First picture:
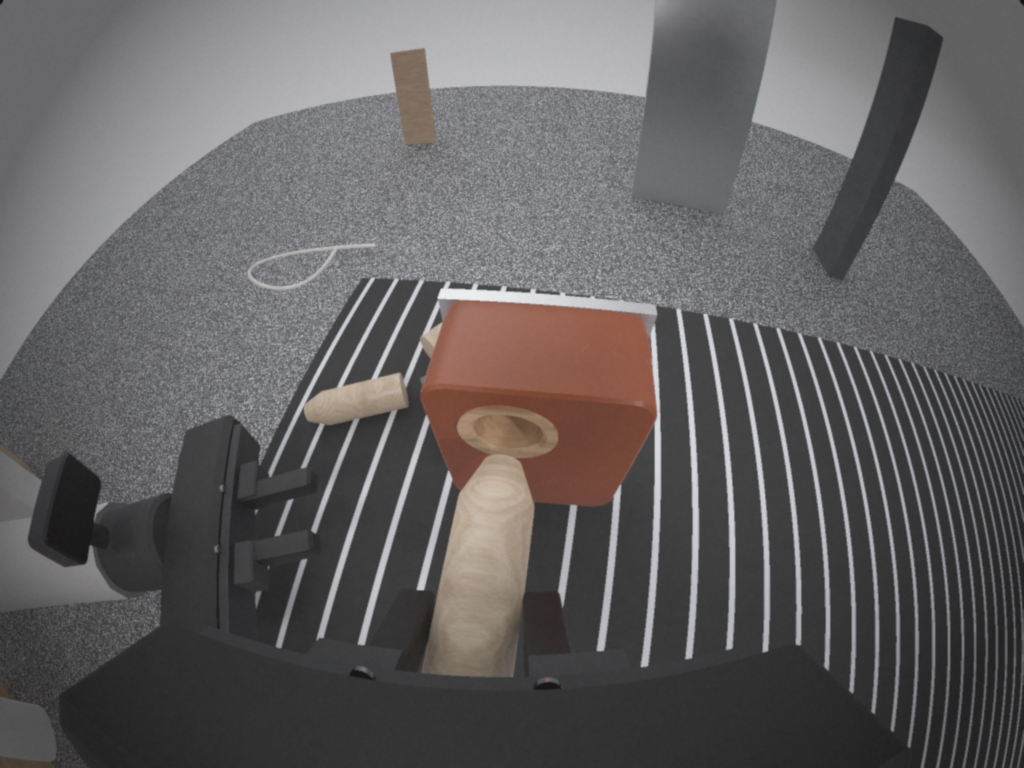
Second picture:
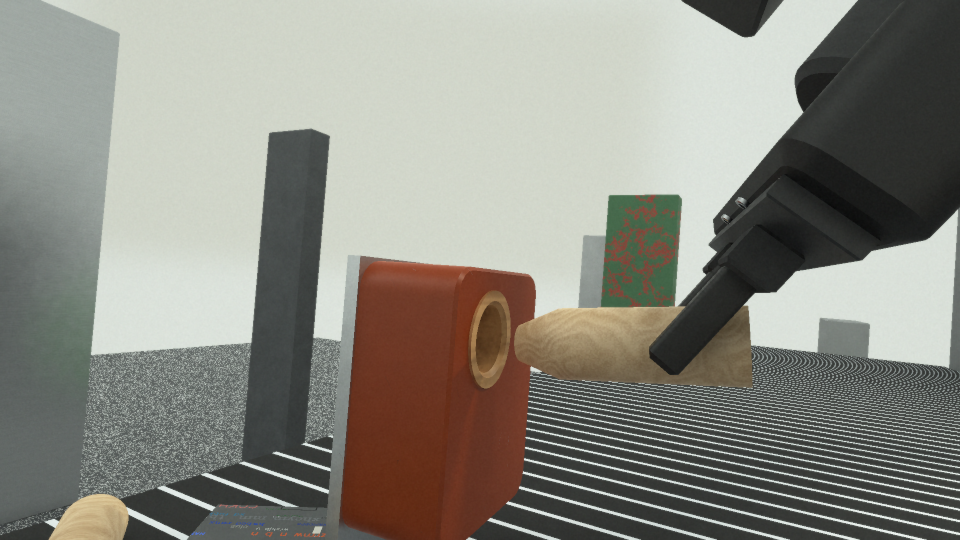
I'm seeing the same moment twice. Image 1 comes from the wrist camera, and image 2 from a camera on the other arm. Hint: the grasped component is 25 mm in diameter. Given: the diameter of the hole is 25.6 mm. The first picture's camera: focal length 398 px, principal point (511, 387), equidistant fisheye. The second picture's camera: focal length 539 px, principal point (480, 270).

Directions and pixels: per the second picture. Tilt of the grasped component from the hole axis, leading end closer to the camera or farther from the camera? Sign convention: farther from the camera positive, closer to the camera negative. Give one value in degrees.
+1

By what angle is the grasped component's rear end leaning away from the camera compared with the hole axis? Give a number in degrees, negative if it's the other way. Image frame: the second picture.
-1

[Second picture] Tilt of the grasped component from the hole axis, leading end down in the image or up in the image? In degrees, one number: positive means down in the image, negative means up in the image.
+6

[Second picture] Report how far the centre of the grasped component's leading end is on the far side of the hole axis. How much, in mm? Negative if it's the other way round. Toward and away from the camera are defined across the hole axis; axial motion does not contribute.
0.0

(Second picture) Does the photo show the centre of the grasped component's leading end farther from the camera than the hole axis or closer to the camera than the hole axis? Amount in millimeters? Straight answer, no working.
0.0 mm

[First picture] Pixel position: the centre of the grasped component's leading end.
(502, 464)

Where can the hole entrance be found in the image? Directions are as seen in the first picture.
(507, 435)

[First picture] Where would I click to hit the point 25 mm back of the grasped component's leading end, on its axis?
(491, 531)

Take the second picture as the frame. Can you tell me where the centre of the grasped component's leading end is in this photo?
(520, 342)

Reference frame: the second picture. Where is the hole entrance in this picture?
(492, 339)

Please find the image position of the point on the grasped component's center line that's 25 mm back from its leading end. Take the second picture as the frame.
(588, 343)

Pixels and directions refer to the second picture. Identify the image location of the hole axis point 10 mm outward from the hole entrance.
(517, 342)

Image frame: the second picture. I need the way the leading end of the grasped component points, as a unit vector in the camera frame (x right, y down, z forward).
[-0.90, 0.04, 0.42]

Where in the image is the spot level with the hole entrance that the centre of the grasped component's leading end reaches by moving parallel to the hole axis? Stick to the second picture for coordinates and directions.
(492, 339)

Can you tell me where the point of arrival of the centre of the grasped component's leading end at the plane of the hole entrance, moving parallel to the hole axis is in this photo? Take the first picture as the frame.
(506, 435)

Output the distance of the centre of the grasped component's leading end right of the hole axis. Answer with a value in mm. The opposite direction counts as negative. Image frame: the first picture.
0.0

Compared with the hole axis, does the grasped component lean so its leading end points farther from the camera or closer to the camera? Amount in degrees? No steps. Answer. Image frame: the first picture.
6° farther

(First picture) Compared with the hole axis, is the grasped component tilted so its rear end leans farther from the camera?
No
